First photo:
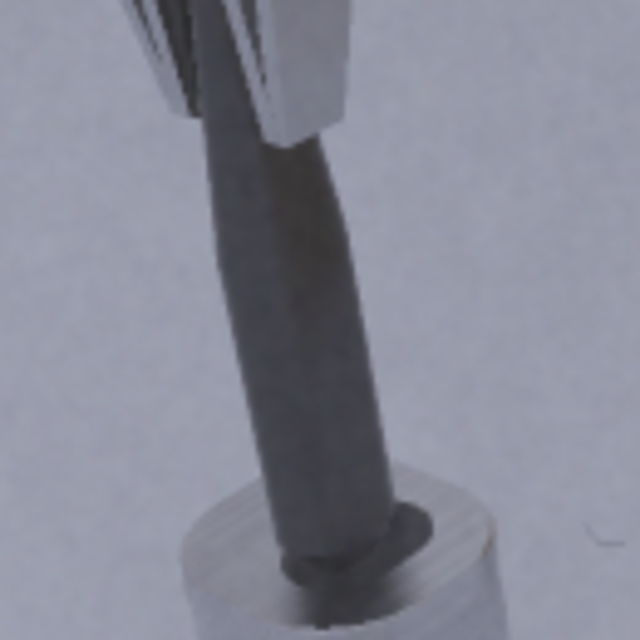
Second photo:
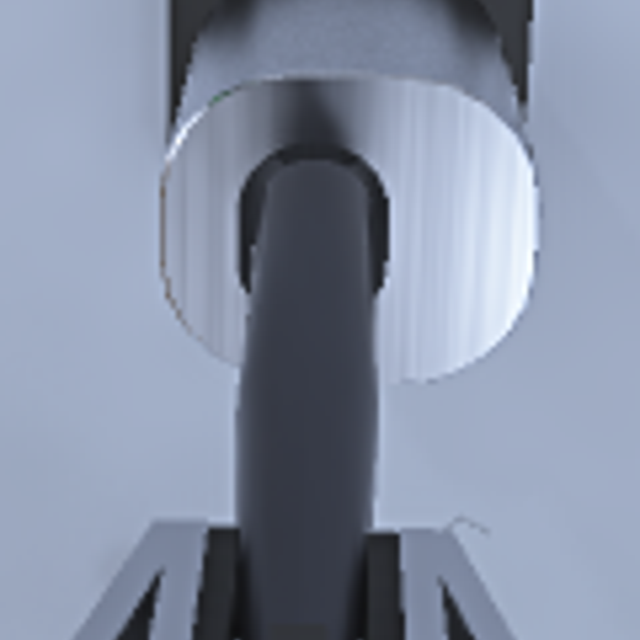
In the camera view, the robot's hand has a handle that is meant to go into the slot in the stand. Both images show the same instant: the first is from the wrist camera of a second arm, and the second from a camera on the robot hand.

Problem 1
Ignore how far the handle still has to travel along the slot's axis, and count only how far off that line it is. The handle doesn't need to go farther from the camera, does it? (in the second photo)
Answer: Yes, it does.
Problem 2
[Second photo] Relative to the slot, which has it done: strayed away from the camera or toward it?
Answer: toward
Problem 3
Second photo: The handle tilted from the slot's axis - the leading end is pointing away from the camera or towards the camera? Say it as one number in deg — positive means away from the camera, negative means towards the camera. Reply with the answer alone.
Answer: 0
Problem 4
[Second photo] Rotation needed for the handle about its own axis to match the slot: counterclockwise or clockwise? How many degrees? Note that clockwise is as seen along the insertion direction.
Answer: 1 degree counterclockwise
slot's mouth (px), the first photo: (357, 544)
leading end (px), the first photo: (341, 552)
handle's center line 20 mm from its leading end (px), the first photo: (310, 390)
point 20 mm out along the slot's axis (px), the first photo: (326, 382)
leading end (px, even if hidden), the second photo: (314, 216)
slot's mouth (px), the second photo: (312, 237)
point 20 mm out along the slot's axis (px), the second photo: (308, 350)
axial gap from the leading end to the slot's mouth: 0 mm
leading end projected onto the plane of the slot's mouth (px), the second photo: (314, 215)
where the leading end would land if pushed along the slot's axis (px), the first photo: (342, 553)
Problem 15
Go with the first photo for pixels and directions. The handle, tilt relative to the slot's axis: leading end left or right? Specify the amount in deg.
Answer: 0 degrees
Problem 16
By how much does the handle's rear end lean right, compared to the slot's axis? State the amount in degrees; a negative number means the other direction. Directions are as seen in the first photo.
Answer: 0
